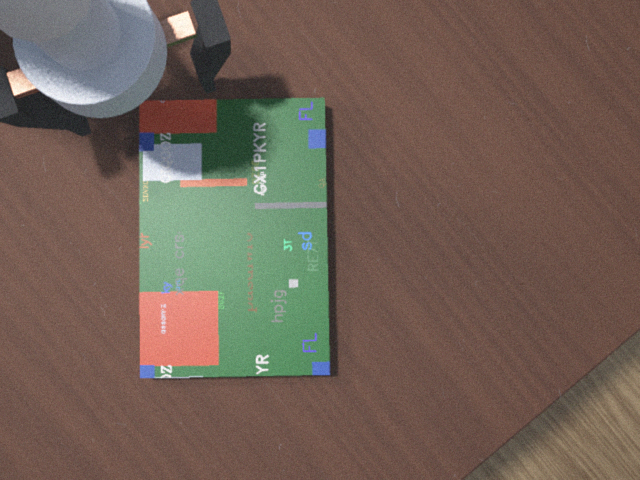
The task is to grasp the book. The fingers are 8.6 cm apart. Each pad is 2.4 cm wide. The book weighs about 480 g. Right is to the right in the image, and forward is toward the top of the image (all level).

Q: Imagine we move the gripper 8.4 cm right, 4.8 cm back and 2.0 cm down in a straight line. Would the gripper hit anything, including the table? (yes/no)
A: yes
